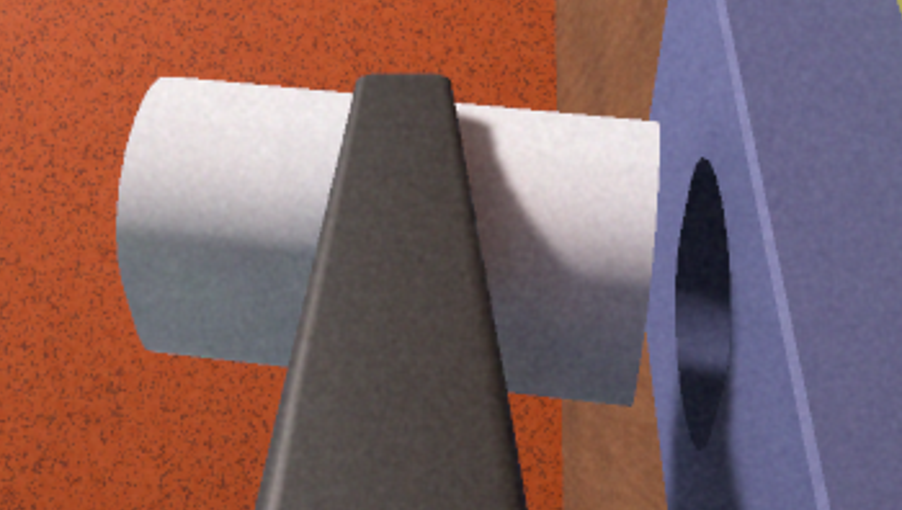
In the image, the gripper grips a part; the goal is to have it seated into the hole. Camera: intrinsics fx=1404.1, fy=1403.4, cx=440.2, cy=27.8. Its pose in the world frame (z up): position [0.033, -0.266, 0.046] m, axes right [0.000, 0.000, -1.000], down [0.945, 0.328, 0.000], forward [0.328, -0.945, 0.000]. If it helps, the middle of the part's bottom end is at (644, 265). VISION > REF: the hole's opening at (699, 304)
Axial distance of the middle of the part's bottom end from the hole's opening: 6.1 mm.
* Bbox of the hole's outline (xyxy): [675, 158, 730, 449]
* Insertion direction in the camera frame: [1.00, 0.00, 0.00]
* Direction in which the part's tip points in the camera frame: [0.99, 0.09, -0.11]
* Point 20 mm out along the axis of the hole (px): (497, 304)
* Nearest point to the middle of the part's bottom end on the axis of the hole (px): (638, 304)
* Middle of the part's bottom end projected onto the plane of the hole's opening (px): (707, 265)
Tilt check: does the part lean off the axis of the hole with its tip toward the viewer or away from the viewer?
Toward
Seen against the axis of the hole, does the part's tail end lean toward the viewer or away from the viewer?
Away
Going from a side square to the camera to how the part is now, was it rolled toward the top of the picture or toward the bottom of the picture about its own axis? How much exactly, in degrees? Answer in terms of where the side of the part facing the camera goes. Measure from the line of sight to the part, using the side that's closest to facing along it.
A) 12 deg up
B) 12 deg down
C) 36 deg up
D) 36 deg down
C
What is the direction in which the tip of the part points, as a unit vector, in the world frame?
[0.05, 0.13, -0.99]
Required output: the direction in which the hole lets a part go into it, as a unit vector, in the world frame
[0.00, 0.00, -1.00]
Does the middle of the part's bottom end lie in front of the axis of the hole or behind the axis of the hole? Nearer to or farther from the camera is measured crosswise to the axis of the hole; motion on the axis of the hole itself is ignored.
In front
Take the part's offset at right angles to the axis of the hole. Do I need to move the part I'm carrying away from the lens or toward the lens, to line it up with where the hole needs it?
I need to move it away from the lens.
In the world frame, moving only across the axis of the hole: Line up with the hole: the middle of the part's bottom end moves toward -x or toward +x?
+x
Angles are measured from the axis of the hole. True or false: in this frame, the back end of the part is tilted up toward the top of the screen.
True
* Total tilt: 8 deg
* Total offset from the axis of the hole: 6.0 mm
